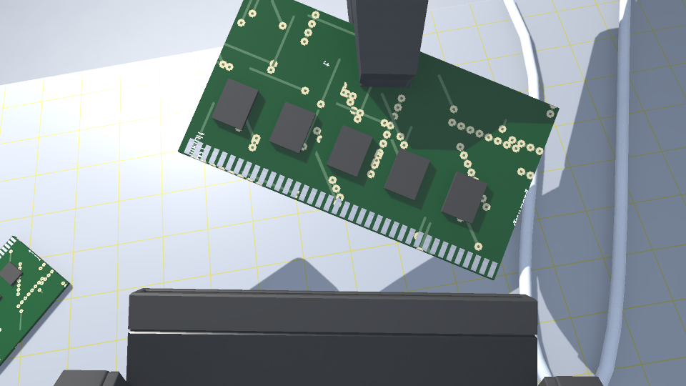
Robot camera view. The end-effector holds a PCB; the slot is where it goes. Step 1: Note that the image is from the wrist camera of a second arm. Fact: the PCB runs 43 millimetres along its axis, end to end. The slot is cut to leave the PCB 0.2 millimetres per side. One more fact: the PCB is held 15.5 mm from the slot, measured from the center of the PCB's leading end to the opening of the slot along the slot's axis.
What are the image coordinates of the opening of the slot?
[335, 293]
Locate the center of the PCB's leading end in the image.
[335, 216]
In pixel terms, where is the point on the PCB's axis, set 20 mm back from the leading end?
[368, 135]
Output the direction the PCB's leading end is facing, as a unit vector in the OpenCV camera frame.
[-0.38, 0.92, -0.06]
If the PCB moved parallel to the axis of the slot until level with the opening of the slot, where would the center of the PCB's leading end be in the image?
[334, 284]
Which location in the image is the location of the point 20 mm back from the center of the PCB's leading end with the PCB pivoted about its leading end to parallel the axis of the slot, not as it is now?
[337, 129]
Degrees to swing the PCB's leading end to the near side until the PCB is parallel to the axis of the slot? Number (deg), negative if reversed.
-1
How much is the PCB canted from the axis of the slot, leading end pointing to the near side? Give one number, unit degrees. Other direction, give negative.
1
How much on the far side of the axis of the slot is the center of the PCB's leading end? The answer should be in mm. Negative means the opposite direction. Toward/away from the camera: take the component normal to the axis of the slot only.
9
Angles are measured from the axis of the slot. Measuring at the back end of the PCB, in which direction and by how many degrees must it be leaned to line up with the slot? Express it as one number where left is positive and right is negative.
+21°
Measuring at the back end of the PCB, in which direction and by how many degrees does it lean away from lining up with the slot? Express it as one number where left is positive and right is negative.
-21°
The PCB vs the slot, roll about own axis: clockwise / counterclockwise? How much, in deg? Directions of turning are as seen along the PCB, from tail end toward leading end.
0°
